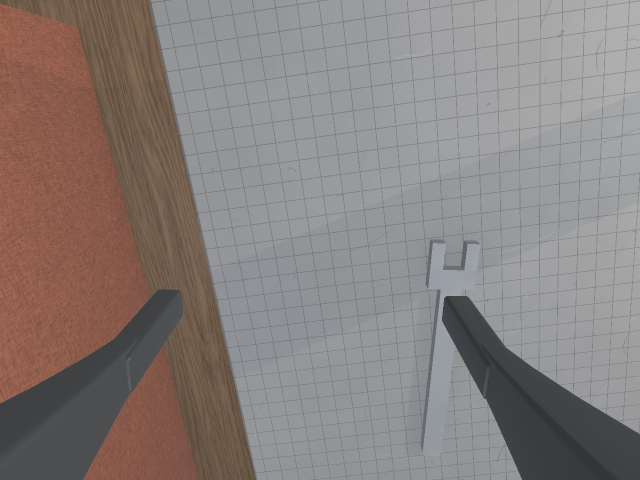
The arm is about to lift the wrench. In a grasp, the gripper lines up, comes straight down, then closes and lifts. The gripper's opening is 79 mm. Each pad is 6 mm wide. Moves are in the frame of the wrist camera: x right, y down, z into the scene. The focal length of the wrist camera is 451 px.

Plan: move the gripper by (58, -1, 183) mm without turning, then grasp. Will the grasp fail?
Yes

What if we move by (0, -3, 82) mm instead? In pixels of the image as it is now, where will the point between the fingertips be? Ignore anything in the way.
(315, 276)
